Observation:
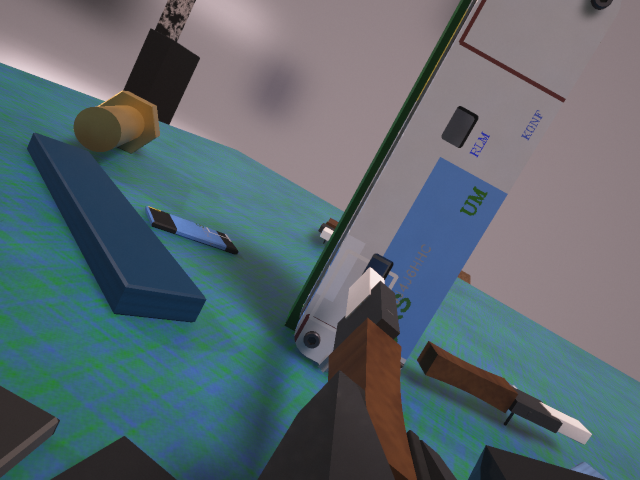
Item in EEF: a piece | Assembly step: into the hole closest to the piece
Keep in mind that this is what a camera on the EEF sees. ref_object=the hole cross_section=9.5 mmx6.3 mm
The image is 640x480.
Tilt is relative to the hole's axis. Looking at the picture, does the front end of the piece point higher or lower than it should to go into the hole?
higher
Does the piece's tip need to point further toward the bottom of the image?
Yes
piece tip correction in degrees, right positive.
-3
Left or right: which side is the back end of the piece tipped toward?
Left
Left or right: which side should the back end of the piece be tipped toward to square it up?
Right
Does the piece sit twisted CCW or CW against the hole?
It sits twisted 13° CW.
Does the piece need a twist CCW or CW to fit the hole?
It needs a 13° twist CCW.
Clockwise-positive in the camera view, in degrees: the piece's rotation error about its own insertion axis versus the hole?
13°
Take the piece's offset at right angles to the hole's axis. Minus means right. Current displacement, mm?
3.1 mm
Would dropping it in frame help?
No
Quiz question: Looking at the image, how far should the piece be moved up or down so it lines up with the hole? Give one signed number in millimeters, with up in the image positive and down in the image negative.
+1.3 mm
